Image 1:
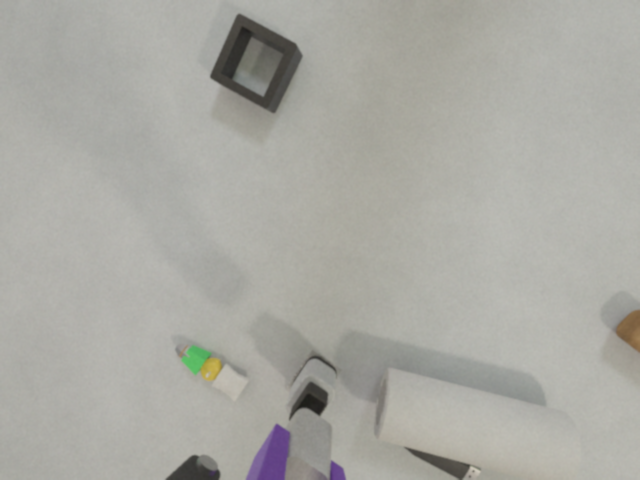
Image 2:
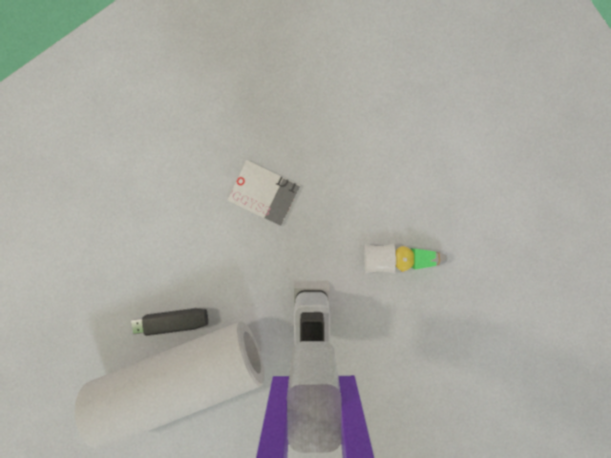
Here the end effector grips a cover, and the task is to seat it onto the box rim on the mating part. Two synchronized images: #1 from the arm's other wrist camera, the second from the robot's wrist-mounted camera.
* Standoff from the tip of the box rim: 24.6 mm
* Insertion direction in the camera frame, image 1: [0.07, -0.05, 1.00]
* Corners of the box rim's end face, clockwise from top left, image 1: [307, 389], [328, 403], [307, 433], [287, 419]
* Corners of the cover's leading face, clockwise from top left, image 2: [291, 341], [334, 340], [335, 395], [293, 396]
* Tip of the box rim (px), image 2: [312, 337]
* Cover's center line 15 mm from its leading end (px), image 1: [298, 463]
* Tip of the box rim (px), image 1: [307, 411]
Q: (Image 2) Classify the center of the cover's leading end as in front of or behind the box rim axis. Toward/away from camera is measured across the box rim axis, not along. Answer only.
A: Behind
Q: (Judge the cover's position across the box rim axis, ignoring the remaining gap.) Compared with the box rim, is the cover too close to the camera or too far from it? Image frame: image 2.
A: Too far
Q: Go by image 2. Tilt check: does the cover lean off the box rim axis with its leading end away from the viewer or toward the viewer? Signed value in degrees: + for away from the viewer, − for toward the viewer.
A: 0
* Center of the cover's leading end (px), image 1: [303, 438]
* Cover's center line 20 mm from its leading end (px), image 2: [314, 398]
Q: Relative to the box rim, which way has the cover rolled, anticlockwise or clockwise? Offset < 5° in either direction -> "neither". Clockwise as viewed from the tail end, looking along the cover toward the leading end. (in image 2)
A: neither
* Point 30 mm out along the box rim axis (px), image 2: [312, 371]
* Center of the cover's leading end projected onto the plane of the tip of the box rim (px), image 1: [309, 407]
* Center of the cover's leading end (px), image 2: [313, 368]
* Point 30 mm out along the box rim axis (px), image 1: [299, 451]
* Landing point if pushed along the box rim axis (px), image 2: [313, 341]
